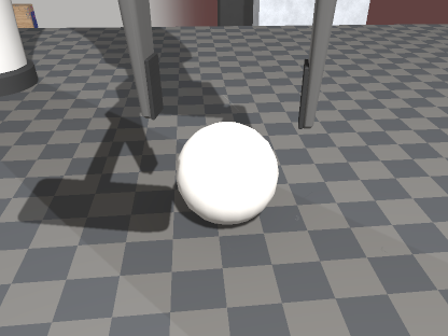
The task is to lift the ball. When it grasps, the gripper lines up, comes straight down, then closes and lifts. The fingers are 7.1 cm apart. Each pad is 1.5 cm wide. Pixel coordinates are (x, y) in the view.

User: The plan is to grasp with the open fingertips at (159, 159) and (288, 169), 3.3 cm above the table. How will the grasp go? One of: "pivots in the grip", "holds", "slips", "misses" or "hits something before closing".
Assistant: holds
